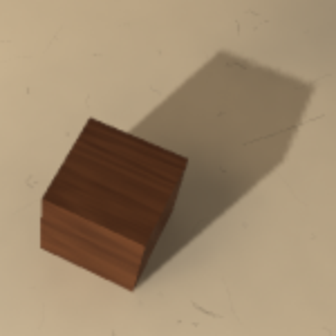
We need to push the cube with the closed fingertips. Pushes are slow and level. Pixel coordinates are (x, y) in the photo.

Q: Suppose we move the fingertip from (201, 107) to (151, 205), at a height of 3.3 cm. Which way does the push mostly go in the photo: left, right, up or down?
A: down

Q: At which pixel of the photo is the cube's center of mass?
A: (111, 205)

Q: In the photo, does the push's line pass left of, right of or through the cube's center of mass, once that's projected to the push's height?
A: Right of it

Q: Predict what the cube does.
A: It slides, and turns clockwise by about 35° (seen from above).
